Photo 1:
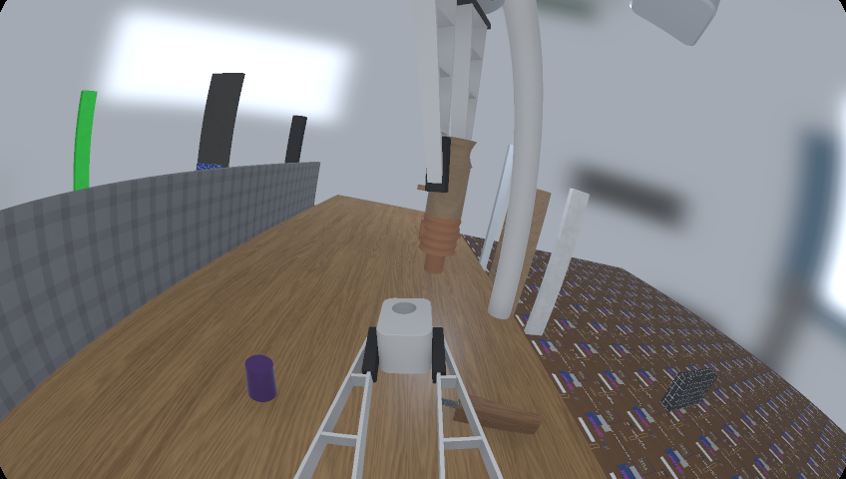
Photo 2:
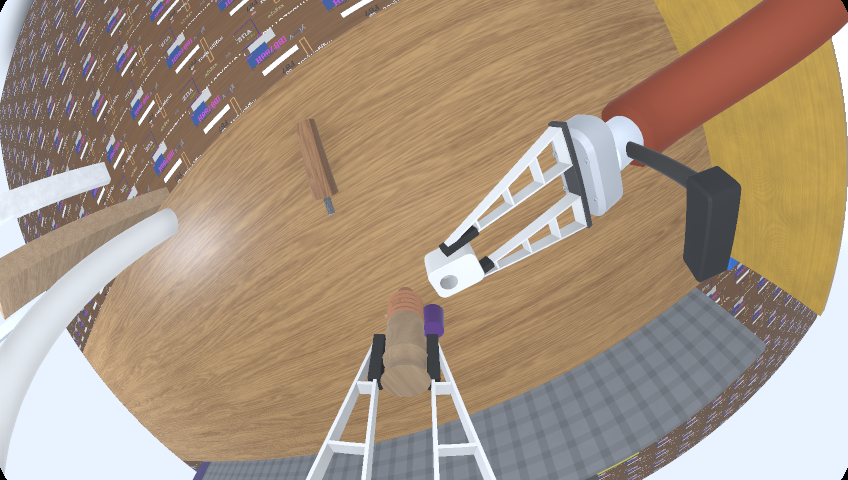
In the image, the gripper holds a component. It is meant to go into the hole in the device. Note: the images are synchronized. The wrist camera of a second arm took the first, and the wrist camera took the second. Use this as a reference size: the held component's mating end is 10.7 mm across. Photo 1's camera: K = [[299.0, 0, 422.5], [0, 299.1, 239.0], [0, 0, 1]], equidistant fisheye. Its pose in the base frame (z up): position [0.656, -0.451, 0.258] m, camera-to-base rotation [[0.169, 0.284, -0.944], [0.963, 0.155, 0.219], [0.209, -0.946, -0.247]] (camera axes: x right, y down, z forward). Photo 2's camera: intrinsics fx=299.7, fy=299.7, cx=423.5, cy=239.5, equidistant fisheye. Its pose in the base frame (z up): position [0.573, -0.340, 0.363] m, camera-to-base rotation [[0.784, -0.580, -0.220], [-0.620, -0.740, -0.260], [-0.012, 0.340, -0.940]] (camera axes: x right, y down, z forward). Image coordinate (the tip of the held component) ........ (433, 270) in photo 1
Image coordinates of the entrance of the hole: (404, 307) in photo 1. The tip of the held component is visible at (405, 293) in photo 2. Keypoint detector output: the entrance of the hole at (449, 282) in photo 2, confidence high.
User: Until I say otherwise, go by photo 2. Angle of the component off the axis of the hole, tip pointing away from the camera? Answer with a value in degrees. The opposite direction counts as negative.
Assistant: 9
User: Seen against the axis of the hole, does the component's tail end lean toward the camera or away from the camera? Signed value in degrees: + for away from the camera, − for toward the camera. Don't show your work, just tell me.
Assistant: -9
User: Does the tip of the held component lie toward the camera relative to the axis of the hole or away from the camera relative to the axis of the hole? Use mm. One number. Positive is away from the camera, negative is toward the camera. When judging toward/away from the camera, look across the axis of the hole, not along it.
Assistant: -6.2
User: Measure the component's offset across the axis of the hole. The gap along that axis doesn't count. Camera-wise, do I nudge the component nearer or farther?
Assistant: farther
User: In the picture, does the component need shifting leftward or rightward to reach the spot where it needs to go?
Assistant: It needs shifting rightward.
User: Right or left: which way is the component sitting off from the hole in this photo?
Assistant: left
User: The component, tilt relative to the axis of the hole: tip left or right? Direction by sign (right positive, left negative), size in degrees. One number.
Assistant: 2
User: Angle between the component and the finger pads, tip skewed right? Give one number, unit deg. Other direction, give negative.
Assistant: -2
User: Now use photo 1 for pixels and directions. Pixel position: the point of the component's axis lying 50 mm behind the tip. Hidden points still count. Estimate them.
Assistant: (449, 181)
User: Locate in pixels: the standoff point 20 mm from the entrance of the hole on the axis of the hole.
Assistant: (403, 271)
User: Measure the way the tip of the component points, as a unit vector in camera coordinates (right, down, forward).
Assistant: [-0.16, 0.94, 0.29]
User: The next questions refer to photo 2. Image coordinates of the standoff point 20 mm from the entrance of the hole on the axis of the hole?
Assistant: (455, 302)
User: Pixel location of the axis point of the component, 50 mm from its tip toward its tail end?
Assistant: (405, 347)
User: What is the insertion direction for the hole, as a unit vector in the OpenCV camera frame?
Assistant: [-0.12, -0.49, 0.86]
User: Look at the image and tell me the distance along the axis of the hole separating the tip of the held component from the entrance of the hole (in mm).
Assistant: 9.8 mm
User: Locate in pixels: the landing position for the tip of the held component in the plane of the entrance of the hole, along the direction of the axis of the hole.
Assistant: (404, 284)
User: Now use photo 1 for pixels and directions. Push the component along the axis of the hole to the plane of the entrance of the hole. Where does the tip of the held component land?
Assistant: (432, 285)
